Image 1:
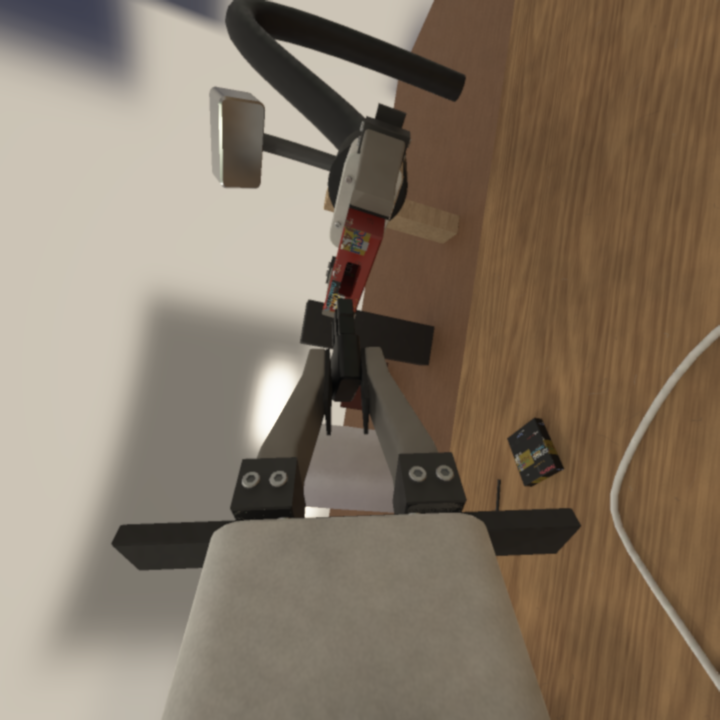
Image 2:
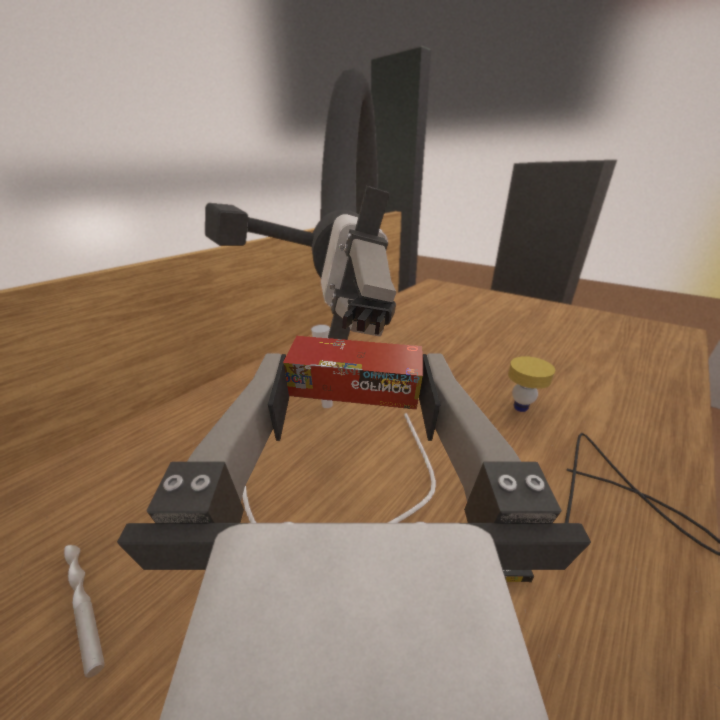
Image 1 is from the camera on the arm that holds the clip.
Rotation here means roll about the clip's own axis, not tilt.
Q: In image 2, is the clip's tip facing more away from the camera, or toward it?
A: toward
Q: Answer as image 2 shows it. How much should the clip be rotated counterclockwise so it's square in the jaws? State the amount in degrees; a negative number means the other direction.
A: -10.4
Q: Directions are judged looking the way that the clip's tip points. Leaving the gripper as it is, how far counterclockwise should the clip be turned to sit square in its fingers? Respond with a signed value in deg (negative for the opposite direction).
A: 10.4
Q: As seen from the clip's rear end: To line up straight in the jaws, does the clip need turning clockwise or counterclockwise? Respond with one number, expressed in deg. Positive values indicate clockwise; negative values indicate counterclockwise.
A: -10.4
